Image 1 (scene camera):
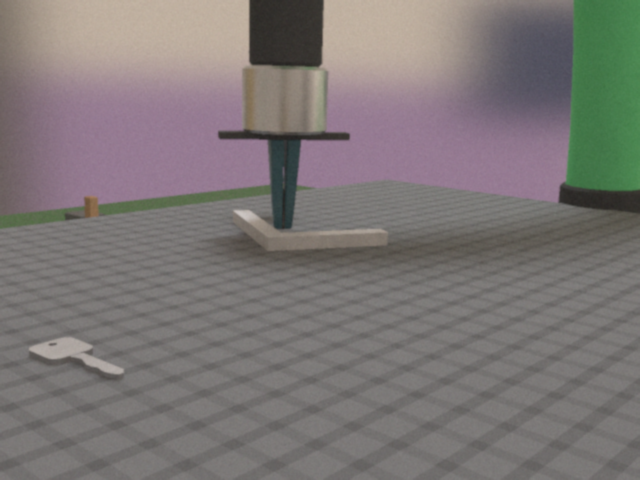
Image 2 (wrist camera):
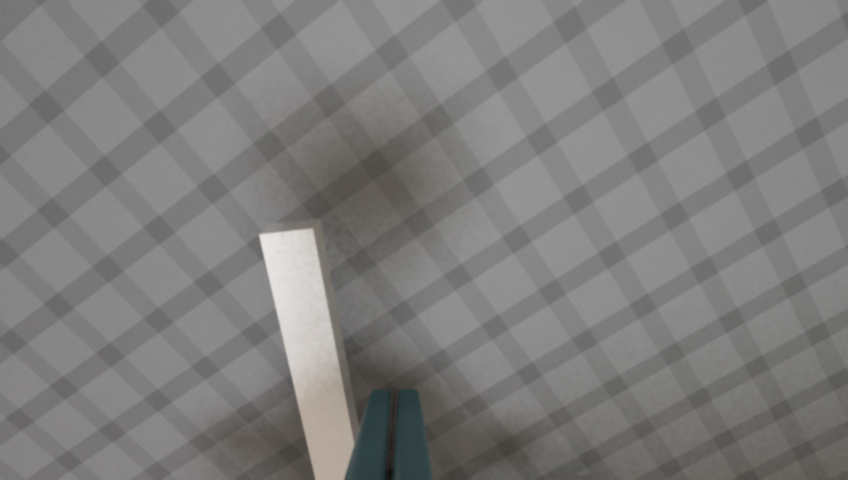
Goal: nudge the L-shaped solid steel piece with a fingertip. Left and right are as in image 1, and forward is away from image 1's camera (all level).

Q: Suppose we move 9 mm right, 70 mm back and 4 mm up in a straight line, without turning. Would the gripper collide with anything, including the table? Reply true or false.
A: true
